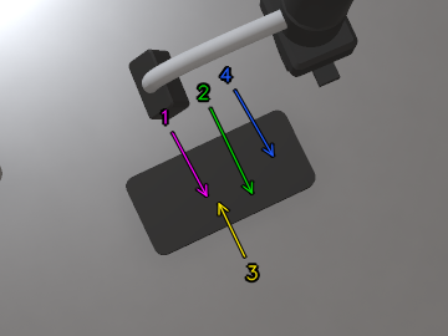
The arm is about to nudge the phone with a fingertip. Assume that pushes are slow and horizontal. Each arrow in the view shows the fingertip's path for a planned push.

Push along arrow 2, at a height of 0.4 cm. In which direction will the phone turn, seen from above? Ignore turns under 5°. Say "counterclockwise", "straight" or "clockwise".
clockwise

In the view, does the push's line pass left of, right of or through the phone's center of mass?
Right of it

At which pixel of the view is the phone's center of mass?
[220, 182]

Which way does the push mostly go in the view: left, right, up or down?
down

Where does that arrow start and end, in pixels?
From [210, 108] to [251, 192]
